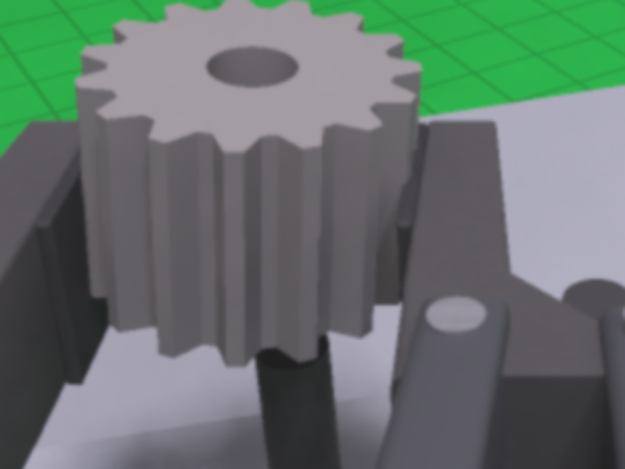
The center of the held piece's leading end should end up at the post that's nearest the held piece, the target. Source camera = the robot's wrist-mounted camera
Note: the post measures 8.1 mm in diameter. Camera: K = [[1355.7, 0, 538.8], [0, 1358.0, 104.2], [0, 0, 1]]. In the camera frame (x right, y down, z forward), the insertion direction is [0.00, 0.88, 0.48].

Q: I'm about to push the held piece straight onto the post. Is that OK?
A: No. Swing the held piece's top 5.5 degrees left, pivoting on its bottom. Shift the held piece 3.0 mm right and 2.6 mm farther from the camera. Then slide it straight on.
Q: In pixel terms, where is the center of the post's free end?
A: x=291, y=345
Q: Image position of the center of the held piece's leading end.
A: x=253, y=267
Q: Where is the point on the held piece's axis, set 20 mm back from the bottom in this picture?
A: x=252, y=91
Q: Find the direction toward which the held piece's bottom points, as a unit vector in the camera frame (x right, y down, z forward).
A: [-0.10, 0.88, 0.47]
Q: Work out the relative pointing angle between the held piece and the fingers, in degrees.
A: 89.5 degrees
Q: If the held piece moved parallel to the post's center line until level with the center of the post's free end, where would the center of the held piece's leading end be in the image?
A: x=265, y=364
